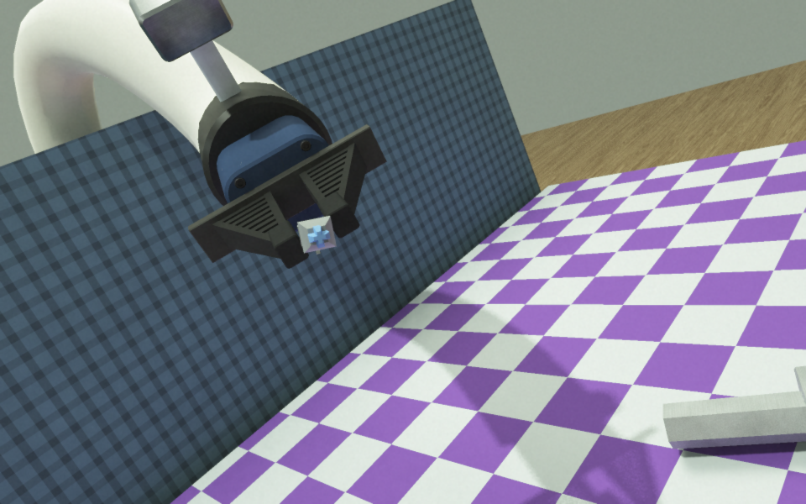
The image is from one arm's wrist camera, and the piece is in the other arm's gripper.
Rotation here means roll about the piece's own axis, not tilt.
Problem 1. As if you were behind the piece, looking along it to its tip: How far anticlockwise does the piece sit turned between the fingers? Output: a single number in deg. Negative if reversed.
19
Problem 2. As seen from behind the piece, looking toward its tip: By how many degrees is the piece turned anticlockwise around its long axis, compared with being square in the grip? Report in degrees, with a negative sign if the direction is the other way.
19
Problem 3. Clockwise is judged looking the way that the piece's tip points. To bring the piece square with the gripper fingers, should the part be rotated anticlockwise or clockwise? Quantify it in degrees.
Clockwise, 19°
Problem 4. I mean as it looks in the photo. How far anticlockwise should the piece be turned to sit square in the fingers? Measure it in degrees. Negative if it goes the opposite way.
19
